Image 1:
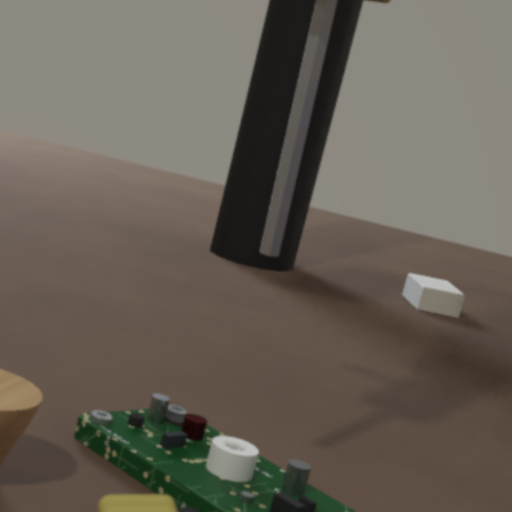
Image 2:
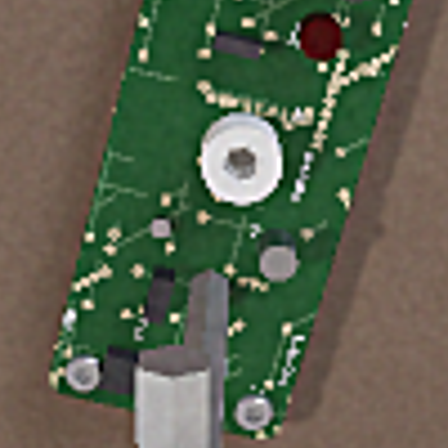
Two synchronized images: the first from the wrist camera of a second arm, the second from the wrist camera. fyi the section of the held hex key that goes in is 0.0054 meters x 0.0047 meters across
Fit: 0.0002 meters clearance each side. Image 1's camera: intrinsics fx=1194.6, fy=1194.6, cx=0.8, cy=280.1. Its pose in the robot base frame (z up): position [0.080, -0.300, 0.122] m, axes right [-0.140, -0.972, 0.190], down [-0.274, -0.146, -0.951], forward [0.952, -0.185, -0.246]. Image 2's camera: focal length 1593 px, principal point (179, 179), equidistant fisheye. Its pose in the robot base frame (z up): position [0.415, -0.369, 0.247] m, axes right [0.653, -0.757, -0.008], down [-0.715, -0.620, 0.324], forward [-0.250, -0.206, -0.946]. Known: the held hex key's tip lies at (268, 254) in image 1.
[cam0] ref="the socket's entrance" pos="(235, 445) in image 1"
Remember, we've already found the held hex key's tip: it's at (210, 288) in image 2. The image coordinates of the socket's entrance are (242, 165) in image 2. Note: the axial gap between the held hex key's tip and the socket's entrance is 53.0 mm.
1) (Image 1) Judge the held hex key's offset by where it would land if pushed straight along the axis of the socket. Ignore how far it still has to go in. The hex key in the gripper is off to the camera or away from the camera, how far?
To the camera, 4 mm.

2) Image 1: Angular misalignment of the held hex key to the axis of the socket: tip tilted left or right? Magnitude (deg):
Right, 1°

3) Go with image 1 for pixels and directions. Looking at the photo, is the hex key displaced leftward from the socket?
Yes

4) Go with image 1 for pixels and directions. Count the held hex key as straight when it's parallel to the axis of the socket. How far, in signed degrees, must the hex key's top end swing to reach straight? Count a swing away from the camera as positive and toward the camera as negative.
+2°

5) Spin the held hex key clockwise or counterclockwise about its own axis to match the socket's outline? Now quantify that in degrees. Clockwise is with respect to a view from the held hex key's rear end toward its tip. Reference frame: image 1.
Hard to tell from this view: probably between 25° clockwise and 3° counterclockwise. I'd look again from closer, or from another side.

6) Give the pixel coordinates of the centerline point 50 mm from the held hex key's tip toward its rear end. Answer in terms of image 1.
(313, 56)

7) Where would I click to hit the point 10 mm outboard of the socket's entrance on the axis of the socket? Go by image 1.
(244, 411)

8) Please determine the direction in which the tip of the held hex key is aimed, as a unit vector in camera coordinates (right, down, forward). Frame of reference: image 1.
[-0.16, 0.95, 0.27]

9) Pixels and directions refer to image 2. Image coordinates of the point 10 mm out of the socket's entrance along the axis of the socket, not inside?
(244, 186)

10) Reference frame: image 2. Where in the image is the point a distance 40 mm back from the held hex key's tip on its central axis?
(197, 441)

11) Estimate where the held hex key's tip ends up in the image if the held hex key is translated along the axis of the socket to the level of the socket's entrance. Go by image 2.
(206, 154)

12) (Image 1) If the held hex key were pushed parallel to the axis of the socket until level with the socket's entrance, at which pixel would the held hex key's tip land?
(219, 446)

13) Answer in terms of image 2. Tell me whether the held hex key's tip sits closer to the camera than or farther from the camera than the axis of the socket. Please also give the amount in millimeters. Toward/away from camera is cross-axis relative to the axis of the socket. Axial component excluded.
Closer, 2 mm

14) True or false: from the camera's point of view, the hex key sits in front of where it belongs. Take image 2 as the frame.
True

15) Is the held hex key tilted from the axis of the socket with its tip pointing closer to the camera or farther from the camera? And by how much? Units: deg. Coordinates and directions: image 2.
Farther, 1°
